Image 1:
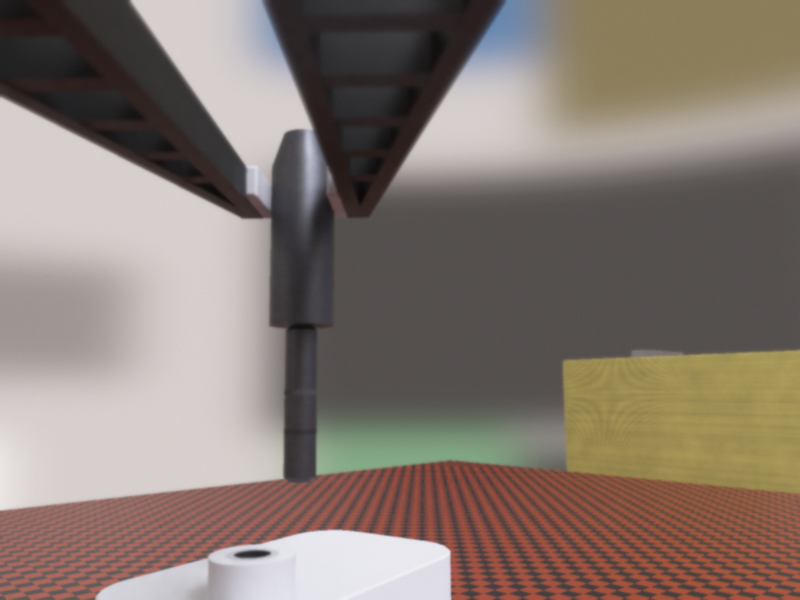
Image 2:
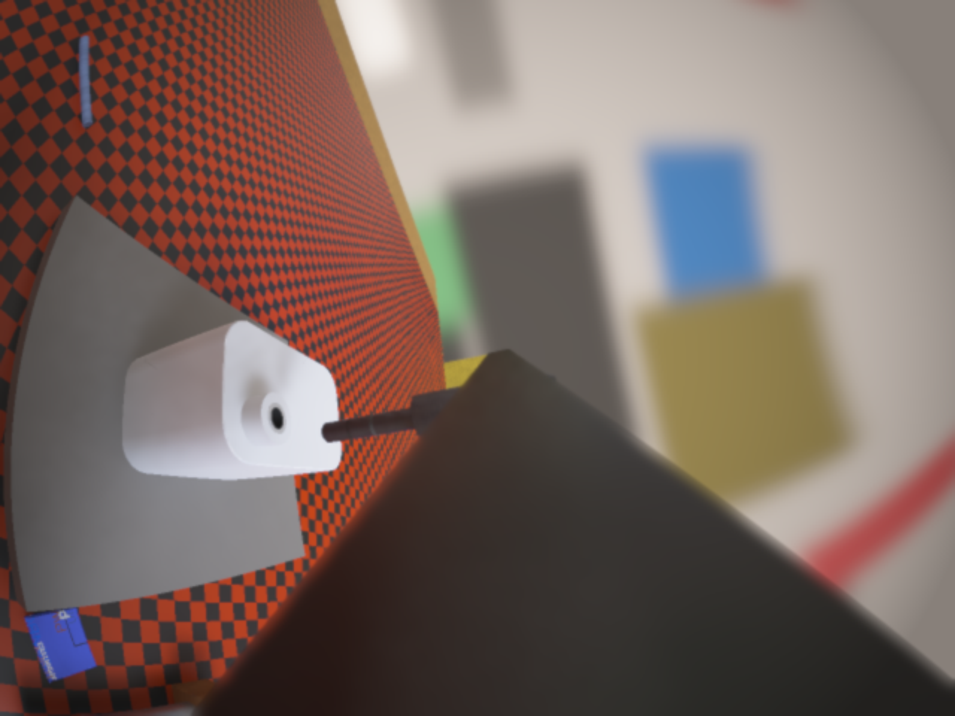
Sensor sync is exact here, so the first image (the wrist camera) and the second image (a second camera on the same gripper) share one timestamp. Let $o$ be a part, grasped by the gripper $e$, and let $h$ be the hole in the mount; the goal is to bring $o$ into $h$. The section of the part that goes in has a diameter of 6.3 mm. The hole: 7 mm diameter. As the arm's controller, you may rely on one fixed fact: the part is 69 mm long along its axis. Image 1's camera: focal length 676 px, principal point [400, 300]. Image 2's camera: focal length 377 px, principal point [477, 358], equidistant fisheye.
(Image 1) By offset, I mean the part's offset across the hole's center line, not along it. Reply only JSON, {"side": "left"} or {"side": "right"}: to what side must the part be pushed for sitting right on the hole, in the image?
{"side": "left"}

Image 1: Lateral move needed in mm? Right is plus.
-8.5 mm

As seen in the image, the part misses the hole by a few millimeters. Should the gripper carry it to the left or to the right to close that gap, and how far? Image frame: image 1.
To the left, 8.5 mm

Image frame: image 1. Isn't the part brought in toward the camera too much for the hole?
No

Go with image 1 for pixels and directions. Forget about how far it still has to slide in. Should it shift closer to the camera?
Yes
